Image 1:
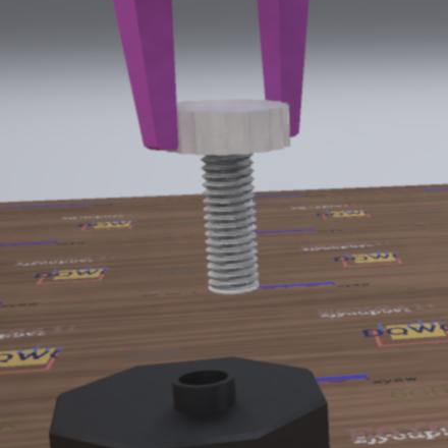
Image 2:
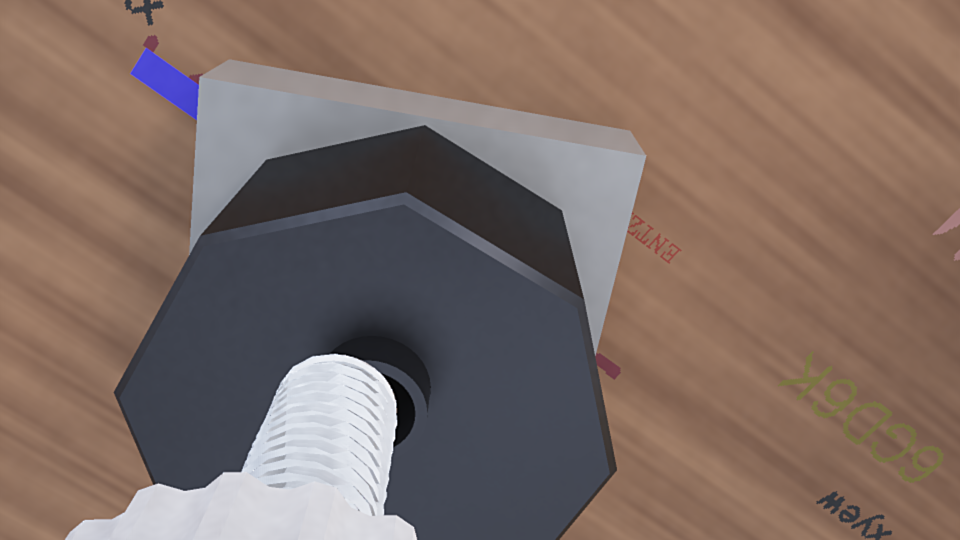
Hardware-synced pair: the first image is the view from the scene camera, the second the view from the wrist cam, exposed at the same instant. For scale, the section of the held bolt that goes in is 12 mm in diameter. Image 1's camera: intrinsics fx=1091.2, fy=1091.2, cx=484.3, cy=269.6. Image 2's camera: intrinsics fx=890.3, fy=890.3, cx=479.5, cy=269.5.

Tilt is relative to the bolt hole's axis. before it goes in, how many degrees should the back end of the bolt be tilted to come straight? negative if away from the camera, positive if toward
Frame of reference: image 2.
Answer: -2.4°
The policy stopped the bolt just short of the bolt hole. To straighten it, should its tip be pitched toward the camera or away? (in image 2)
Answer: Its tip should be pitched toward the camera.
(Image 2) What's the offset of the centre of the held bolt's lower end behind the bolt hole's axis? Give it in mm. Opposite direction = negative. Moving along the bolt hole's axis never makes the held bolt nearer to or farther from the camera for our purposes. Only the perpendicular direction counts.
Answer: -15.6
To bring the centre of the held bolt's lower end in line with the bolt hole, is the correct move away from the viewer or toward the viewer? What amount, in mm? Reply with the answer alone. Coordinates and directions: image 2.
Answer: 15.6 mm away
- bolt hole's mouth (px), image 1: (203, 377)
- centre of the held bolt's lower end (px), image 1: (234, 288)
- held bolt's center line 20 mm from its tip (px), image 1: (229, 204)
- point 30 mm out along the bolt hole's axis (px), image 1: (195, 259)
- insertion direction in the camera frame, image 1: [0.01, 0.98, 0.21]
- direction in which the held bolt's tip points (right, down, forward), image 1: [-0.01, 0.97, 0.25]
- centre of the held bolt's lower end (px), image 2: (336, 407)
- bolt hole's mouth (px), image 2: (368, 412)
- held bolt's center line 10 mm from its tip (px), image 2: (320, 464)
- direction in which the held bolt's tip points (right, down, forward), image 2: [-0.01, -0.34, 0.94]
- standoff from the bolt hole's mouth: 25.4 mm
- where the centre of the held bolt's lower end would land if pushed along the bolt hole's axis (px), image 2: (368, 299)
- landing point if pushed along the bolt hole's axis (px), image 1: (240, 391)
